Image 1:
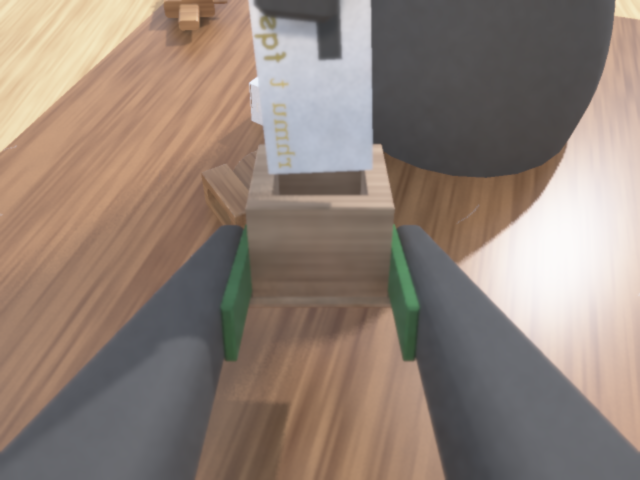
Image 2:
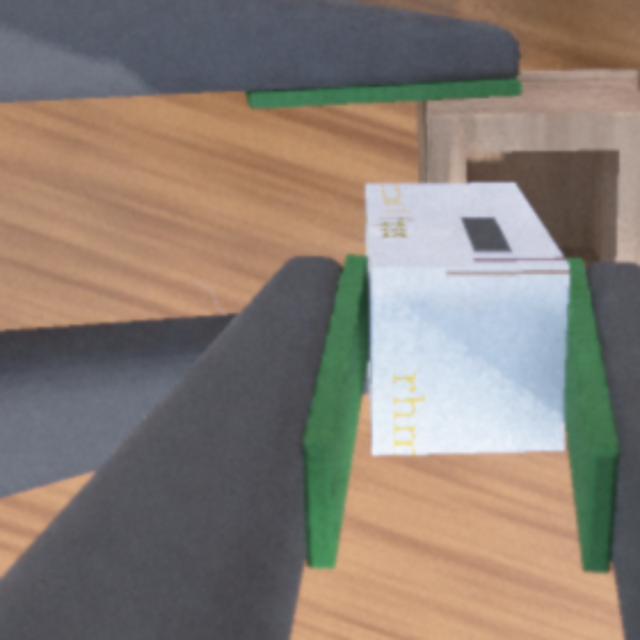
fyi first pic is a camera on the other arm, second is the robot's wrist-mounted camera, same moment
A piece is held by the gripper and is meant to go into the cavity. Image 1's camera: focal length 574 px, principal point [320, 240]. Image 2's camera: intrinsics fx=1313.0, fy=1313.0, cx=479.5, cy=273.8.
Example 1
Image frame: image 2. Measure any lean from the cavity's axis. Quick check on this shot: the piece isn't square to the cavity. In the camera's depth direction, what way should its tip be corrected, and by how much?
Toward the camera, 2.8°
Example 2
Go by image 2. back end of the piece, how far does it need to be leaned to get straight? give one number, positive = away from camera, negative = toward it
+2.8°
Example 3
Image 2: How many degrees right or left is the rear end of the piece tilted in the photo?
3.4° right.
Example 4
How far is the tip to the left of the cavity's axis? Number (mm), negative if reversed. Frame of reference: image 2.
14.8
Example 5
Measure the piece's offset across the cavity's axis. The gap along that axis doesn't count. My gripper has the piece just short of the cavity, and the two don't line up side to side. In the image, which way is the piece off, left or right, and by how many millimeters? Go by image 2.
Left, 14.8 mm
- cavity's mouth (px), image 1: [320, 172]
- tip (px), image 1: [321, 151]
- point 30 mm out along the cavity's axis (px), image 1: [320, 44]
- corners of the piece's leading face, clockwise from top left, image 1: [278, 135], [368, 131], [372, 169], [268, 174]
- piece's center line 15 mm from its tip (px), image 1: [317, 77]
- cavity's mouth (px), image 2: [542, 224]
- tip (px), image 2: [439, 256]
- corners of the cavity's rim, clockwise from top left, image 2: [466, 152], [619, 149], [615, 294], [467, 297]
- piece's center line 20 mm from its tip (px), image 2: [451, 296]
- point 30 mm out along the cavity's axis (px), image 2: [566, 293]
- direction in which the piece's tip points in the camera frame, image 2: [-0.10, -0.25, 0.96]
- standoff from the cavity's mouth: 12.8 mm
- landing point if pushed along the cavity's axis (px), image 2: [437, 229]
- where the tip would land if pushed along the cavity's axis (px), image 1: [321, 205]
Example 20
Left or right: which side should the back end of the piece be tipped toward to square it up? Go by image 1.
Right
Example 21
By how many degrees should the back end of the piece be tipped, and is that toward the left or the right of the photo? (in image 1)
3.4°, toward the right.
